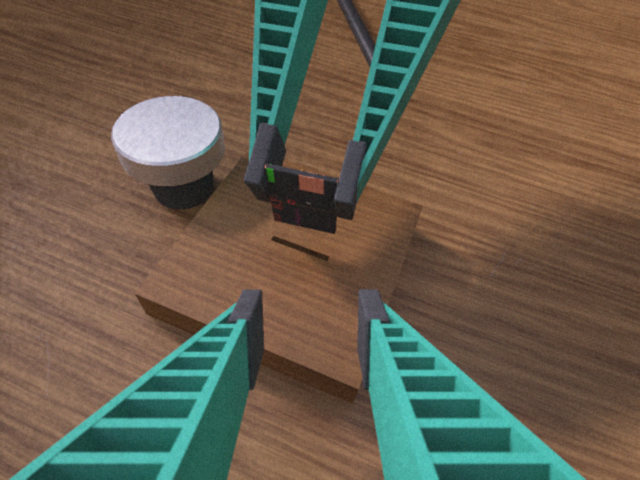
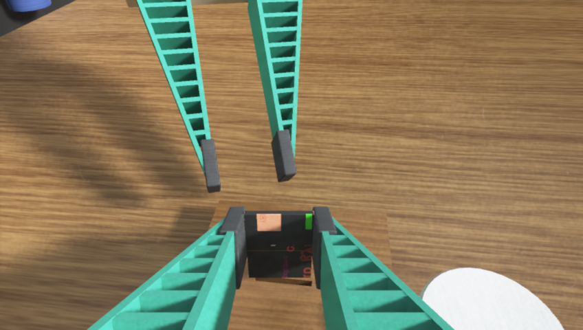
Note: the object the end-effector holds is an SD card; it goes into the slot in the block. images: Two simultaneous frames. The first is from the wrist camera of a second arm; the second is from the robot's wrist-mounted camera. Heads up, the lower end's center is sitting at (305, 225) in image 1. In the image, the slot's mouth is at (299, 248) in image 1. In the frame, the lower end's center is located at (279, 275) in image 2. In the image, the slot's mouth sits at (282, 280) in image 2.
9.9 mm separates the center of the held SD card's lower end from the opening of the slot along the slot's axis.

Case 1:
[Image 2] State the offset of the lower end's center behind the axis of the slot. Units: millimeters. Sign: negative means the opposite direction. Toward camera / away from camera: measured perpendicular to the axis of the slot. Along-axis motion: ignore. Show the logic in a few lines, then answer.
Image 2: lower end at (279, 275), slot at (282, 280)
Image 1: lower end at (305, 225), slot at (299, 248)
Let g be the gap along the axis, d the offset away from image 2's camera, and s the offset to the right in image 2
s ≈ -1.0 mm
In image 2 it looks 1.9 mm out along the axis: 0.52 g + 0.85 d + 0.01 s = 1.9
In image 1 it looks 8.8 mm out along the axis: 0.58 g - 0.8 d + 0.14 s = 8.8
Solving: g = 10.0 mm, d = -3.9 mm
Answer: -3.9
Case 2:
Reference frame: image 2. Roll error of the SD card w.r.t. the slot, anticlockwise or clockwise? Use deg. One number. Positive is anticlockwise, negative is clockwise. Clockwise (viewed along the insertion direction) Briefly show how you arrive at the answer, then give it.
Across its lower end, its midline runs from (249, 275) to (310, 275)
Matched to the slot, that would run from (249, 272) to (310, 279)
So it's rolled about 8° anticlockwise
Answer: +8
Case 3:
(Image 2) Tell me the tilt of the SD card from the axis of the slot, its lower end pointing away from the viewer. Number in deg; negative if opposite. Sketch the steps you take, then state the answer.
If it were straight, the SD card would be seen about 32° from end-on
It's seen about 40° from end-on
Its top leans 40 - 32 = 8° away from the viewer, so its lower end points toward the viewer
Answer: -8
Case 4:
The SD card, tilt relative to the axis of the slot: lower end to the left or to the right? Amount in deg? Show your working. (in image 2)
Lower end at (279, 275)
30 mm back along its center line: (278, 216)
If it were straight, that would be at (275, 225)
The difference has a component of 3.8 px to the right
At about 2.94 px/mm, that's 3.8 / 2.94 = 1.3 mm
Its top leans asin(1.3 / 30) = 2° that way, so its lower end points to the left
Answer: Left, 2°
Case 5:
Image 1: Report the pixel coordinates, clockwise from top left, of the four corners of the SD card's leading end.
(276, 216), (336, 230), (334, 234), (274, 221)
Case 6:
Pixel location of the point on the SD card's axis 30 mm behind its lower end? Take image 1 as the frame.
(301, 176)
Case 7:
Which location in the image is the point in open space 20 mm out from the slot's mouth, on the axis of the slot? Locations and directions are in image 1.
(301, 215)
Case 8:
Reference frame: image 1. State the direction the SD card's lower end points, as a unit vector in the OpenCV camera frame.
[0.01, 0.49, 0.87]
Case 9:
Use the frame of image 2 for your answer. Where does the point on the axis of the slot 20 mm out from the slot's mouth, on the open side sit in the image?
(280, 251)
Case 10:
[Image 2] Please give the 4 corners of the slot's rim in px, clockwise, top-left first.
(254, 275), (312, 281), (311, 286), (253, 280)
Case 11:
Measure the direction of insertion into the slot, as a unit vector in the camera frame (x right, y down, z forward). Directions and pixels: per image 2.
[0.03, 0.76, 0.65]
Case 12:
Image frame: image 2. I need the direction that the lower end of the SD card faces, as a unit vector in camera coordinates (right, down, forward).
[0.00, 0.85, 0.53]
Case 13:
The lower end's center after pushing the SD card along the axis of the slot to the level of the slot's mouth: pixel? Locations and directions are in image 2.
(281, 289)
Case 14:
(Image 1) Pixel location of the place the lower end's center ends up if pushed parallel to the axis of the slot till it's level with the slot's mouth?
(304, 241)
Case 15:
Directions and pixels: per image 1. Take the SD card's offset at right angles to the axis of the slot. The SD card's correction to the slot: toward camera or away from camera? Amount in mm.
Toward camera, 3.7 mm.
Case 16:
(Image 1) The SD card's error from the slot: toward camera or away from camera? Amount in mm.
Away from camera, 3.7 mm.
